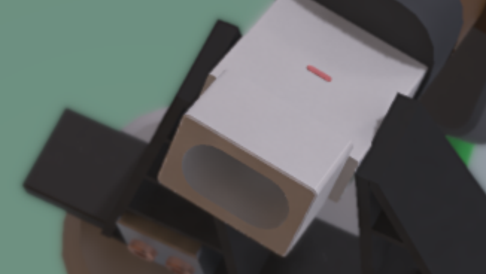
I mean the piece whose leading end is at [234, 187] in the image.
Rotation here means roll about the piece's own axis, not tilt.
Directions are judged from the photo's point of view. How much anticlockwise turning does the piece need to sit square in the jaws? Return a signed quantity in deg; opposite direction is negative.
10
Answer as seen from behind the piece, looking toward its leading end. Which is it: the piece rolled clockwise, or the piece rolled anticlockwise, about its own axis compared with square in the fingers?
anticlockwise
